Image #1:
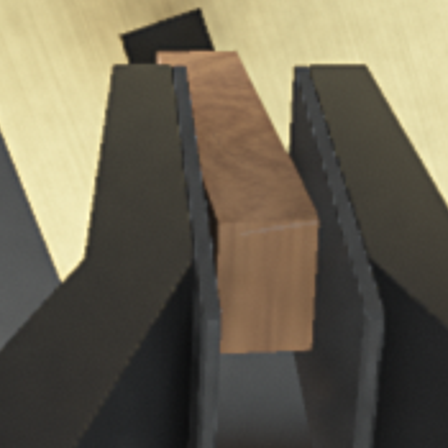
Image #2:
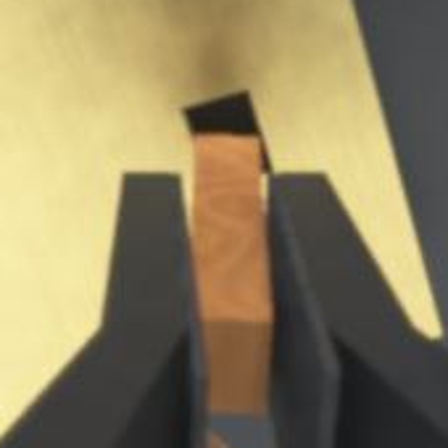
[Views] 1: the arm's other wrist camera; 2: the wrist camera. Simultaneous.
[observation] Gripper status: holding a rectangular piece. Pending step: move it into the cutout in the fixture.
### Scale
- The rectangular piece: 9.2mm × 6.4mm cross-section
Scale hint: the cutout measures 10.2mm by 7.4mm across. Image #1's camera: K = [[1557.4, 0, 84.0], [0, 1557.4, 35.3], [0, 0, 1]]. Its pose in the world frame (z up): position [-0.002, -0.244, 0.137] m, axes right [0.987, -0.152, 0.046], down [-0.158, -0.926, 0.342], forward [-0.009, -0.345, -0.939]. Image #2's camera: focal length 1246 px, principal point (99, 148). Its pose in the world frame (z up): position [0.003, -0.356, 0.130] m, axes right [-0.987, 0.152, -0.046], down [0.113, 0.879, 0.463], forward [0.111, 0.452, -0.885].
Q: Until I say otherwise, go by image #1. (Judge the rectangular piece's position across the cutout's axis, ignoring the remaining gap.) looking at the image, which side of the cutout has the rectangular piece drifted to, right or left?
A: right
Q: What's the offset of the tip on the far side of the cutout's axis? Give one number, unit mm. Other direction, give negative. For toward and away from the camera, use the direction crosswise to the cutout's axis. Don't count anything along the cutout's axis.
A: 0.0
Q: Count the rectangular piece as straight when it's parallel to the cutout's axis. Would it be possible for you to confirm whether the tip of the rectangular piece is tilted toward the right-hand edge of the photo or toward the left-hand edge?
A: It is tilted toward the left-hand edge.
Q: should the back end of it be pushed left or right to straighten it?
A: left
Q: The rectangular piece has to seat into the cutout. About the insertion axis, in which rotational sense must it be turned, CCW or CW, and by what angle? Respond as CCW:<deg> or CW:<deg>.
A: CCW:19
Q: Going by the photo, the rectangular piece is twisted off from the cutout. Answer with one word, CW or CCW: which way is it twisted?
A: CW
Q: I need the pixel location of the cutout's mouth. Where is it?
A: (177, 73)
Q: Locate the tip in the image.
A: (196, 104)
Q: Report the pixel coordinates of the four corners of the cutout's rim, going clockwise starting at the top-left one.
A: (118, 35), (200, 6), (236, 111), (155, 138)
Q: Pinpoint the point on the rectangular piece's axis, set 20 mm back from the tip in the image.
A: (237, 212)
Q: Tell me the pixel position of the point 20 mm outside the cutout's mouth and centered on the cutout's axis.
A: (205, 172)
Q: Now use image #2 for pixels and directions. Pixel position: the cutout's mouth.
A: (228, 140)
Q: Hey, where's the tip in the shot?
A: (224, 176)
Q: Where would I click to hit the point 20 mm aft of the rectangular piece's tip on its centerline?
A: (226, 289)
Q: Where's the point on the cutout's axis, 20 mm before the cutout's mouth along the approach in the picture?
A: (237, 239)
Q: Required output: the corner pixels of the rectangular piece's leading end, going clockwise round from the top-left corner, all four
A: (194, 135), (258, 137), (253, 216), (191, 214)
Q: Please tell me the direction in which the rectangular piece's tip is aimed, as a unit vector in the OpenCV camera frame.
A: [0.08, -0.47, 0.88]
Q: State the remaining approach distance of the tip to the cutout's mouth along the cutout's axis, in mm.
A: 7.6 mm
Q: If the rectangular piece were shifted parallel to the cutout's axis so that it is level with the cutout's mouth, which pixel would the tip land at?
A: (221, 142)
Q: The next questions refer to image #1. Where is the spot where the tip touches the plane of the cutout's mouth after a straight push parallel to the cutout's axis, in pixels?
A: (186, 70)
